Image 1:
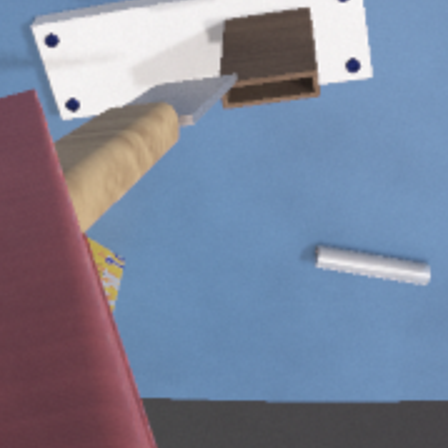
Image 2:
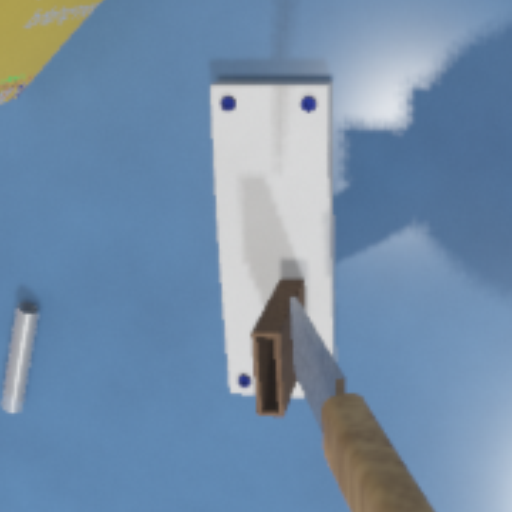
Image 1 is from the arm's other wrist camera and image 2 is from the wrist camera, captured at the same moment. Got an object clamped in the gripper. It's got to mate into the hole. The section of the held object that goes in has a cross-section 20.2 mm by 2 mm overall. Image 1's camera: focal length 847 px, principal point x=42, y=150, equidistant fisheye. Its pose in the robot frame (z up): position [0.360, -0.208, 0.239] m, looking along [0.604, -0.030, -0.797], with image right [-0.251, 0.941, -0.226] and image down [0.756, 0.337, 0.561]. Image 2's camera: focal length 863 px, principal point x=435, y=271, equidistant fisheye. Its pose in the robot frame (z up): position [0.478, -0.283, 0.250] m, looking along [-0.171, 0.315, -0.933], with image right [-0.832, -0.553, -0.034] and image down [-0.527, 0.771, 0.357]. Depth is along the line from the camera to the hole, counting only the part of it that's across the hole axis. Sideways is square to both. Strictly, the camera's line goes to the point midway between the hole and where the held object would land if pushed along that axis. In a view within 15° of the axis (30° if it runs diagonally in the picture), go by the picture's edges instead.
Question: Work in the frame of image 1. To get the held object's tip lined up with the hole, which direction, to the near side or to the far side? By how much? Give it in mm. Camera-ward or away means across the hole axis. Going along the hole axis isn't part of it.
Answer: Far side, 5 mm

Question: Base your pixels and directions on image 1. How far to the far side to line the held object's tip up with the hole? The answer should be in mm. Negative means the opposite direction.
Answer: 5

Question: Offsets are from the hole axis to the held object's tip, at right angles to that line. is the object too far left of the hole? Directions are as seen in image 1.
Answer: yes

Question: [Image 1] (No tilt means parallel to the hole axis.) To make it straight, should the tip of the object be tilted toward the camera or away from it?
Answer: The tip should be tilted 20° toward the camera.

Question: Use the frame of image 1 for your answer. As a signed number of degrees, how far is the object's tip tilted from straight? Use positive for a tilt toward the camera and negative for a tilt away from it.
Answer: -20°
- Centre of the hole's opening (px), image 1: x=269, y=90
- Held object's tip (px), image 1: x=199, y=80
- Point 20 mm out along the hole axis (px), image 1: x=269, y=133
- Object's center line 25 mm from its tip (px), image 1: x=176, y=98
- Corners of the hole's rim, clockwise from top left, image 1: x=224, y=88, x=311, y=76, x=314, y=93, x=227, y=104
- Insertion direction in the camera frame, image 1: [0.23, -0.56, 0.80]
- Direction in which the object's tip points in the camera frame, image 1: [0.38, -0.24, 0.89]
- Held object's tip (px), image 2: x=293, y=332
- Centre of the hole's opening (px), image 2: x=267, y=375
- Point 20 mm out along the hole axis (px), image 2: x=251, y=412
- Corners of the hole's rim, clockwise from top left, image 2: x=256, y=337, x=273, y=338, x=278, y=412, x=261, y=411
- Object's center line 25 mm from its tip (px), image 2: x=313, y=370
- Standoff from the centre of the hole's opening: 6 mm
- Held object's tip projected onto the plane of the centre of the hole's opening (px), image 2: x=298, y=322
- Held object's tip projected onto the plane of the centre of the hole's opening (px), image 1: x=201, y=68

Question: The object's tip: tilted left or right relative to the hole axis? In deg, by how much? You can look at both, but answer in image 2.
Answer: Left, 17 deg
